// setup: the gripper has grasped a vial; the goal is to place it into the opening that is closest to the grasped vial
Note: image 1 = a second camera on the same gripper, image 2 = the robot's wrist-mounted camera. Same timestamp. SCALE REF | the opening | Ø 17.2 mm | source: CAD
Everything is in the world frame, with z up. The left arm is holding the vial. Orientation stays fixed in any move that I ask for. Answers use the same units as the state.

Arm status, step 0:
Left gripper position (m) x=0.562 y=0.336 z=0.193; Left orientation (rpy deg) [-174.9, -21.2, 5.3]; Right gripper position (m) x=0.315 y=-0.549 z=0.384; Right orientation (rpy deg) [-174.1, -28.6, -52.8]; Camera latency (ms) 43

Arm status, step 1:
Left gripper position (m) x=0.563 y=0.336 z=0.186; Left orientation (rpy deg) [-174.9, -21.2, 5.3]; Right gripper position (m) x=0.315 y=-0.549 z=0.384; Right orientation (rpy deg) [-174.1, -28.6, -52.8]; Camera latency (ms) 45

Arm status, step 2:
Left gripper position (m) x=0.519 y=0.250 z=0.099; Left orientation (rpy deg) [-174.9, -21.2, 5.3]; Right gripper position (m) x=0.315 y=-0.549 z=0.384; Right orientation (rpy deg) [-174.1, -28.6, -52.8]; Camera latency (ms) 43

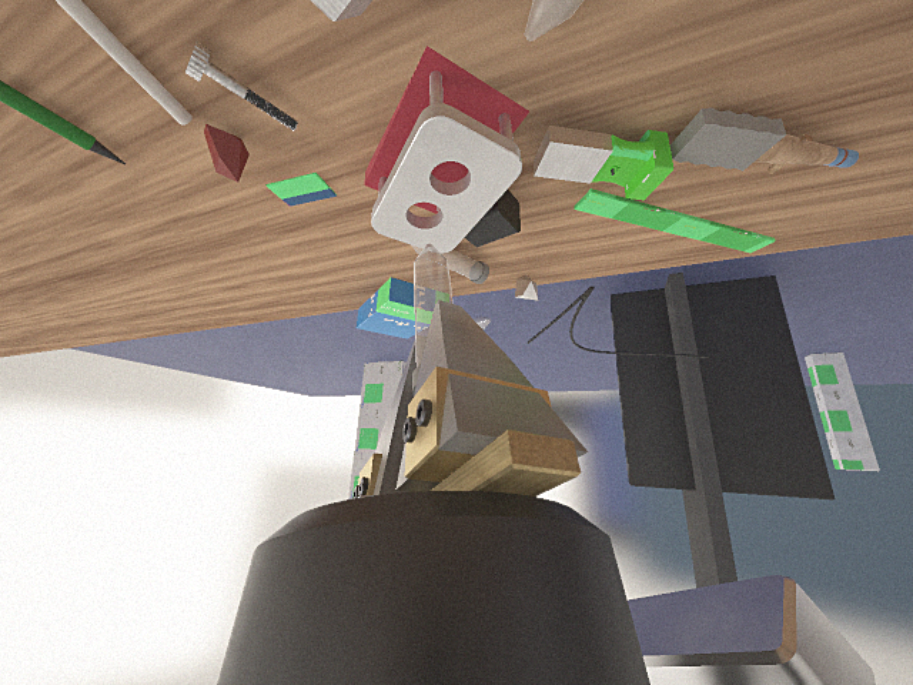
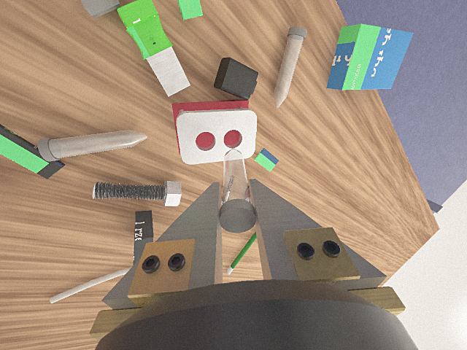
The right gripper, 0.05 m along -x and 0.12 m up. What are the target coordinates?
x=0.265 y=-0.549 z=0.504
